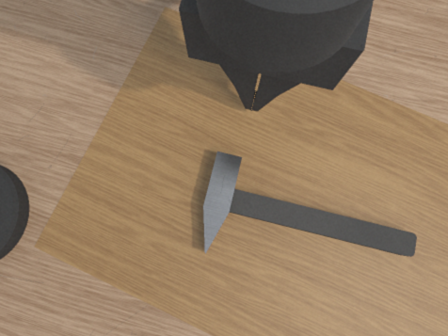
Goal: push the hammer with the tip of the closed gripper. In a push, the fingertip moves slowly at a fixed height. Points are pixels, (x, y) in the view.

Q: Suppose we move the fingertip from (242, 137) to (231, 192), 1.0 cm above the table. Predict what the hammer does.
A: It slides along with almost no turn.

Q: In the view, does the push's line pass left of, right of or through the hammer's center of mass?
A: Through it

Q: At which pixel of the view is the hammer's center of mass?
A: (231, 197)
